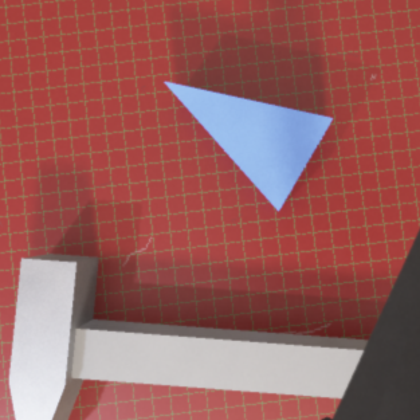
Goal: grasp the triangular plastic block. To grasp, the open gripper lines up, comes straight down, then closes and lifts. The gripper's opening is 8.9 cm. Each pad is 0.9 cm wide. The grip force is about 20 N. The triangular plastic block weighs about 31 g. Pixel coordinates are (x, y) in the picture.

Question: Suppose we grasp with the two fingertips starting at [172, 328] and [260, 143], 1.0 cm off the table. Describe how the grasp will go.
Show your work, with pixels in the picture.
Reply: Way in: a finger hits the triangular plastic block at [255, 125].
Answer: A finger hits the triangular plastic block on the way in.
